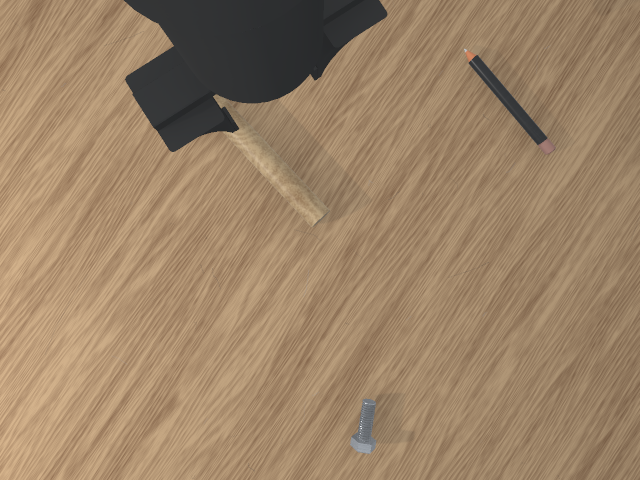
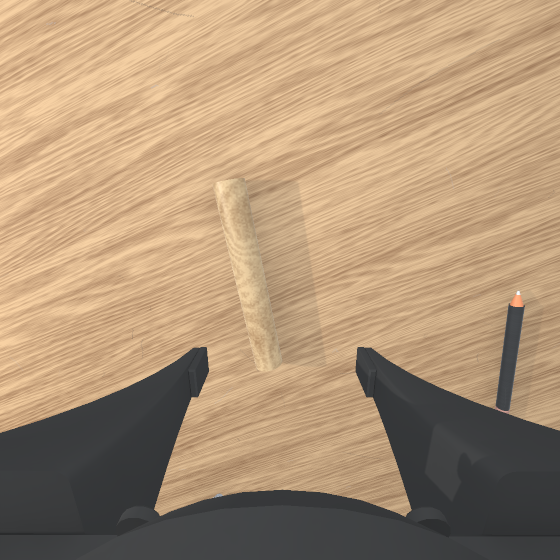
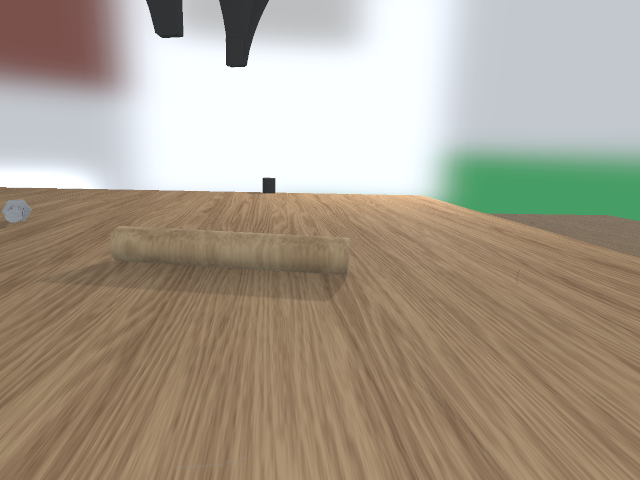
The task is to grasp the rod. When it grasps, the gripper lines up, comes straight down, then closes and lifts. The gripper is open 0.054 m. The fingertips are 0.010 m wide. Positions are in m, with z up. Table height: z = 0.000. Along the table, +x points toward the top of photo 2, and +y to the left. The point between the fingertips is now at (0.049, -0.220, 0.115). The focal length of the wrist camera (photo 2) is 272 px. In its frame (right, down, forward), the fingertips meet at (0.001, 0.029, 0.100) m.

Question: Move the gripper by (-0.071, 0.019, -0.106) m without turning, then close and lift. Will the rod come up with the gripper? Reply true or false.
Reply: true

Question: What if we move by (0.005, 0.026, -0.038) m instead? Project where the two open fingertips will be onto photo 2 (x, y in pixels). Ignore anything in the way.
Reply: (175, 307) and (284, 307)

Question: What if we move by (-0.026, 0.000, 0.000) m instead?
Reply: (213, 415) and (350, 415)

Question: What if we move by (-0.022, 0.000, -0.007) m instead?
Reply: (216, 395) and (347, 395)

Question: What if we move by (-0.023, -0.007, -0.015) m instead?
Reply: (236, 385) and (358, 385)

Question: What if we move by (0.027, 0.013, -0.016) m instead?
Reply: (182, 277) and (318, 277)

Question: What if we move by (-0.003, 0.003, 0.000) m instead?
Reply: (201, 366) and (348, 366)

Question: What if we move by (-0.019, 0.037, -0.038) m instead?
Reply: (159, 350) and (262, 350)
